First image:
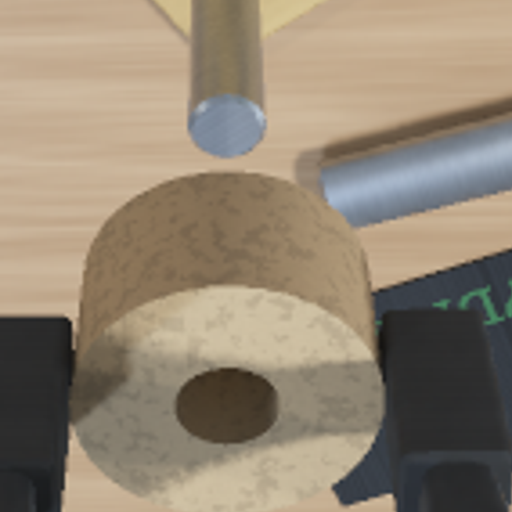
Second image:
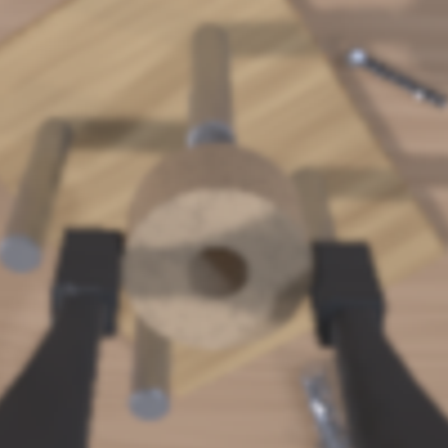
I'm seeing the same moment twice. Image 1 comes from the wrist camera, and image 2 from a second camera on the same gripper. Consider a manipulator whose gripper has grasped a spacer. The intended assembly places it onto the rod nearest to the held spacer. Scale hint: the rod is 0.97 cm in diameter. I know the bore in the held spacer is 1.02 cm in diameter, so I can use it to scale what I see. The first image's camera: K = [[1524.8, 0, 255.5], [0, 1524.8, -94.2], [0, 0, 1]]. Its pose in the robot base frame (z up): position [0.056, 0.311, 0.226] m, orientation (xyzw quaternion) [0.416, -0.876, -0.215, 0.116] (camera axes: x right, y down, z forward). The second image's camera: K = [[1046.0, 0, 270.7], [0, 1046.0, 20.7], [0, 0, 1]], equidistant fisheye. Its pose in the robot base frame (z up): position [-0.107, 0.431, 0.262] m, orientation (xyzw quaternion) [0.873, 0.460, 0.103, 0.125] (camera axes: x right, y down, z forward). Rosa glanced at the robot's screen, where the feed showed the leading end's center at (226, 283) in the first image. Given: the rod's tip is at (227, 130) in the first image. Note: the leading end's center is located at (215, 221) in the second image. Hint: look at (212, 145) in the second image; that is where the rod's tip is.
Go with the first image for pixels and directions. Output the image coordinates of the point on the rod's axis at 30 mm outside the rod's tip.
(229, 300)
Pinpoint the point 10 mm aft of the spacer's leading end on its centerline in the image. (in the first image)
(226, 351)
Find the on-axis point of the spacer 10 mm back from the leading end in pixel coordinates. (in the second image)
(216, 250)
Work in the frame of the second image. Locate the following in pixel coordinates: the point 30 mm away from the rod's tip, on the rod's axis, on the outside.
(214, 218)
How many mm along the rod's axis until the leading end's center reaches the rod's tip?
29 mm
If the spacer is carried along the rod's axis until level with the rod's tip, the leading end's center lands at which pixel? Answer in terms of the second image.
(213, 150)
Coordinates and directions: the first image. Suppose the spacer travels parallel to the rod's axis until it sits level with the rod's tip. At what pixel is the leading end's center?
(224, 122)
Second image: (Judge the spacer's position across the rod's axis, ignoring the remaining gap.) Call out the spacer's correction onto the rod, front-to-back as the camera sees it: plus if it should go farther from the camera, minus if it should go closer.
-1 mm
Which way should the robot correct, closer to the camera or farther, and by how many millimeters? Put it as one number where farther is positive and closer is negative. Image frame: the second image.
-1 mm
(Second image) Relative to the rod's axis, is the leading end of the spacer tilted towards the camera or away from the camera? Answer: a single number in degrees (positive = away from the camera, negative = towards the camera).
0
